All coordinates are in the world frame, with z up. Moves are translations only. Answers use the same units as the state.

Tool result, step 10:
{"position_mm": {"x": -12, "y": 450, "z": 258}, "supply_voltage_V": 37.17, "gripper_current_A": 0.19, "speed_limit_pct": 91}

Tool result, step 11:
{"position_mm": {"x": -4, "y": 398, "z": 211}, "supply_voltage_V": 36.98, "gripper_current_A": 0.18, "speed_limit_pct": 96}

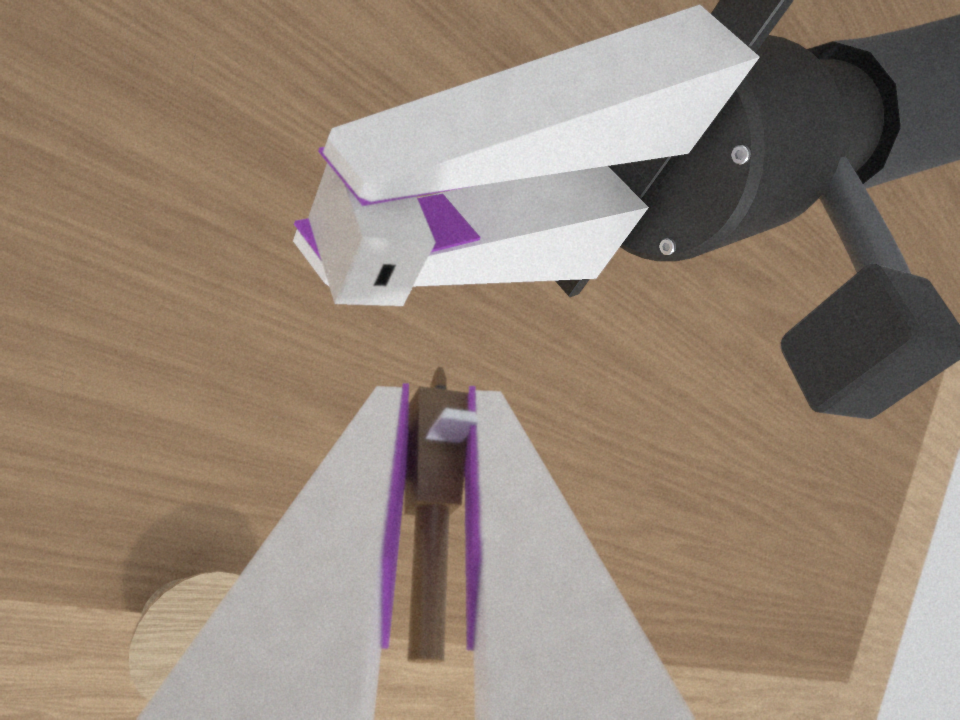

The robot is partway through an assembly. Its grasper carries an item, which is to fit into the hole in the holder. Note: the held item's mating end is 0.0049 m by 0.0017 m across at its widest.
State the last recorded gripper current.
0.18 A

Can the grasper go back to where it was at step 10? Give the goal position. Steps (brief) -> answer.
Now at {"x": -4, "y": 398, "z": 211}
Move by {"x": -8, "y": 52, "z": 47}
x: -4 - 8 = -12
y: 398 + 52 = 450
z: 211 + 47 = 258
So: {"x": -12, "y": 450, "z": 258}

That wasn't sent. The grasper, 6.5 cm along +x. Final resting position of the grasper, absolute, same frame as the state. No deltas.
{"x": 61, "y": 398, "z": 211}
